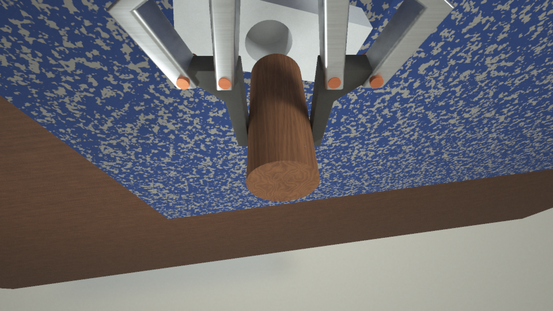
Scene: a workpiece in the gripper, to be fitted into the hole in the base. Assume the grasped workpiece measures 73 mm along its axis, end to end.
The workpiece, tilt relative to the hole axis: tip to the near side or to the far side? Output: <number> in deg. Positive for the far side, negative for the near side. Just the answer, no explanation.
8.5
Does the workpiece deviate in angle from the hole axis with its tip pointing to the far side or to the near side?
far side
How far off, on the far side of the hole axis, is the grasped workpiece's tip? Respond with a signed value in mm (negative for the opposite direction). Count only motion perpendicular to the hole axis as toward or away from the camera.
-3.9
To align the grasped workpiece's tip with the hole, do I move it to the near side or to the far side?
far side
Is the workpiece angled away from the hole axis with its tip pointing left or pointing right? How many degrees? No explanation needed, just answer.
3.7 degrees right
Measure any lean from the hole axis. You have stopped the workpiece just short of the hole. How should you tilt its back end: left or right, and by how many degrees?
Right, 3.7°
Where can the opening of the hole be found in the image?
(268, 43)
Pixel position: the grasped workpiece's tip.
(275, 77)
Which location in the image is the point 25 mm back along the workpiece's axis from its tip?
(277, 105)
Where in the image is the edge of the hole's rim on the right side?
(292, 38)
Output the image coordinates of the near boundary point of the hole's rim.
(264, 20)
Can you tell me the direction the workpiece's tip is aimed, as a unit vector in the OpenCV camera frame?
[-0.04, -0.77, 0.63]
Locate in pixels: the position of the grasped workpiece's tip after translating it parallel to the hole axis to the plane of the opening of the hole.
(268, 38)
